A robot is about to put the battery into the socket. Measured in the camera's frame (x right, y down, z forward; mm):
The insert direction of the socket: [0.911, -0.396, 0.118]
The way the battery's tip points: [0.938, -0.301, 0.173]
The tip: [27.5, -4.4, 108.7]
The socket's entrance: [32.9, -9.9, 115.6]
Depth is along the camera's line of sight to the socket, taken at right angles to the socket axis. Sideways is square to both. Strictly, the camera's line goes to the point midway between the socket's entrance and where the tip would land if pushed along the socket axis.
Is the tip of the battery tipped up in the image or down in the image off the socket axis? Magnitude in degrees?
5.4° down

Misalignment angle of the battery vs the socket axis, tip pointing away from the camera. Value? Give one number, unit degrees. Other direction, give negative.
3.5

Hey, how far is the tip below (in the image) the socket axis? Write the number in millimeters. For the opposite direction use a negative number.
3.2

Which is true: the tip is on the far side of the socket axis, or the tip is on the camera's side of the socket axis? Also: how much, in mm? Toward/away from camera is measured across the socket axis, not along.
5.9 mm to the camera's side
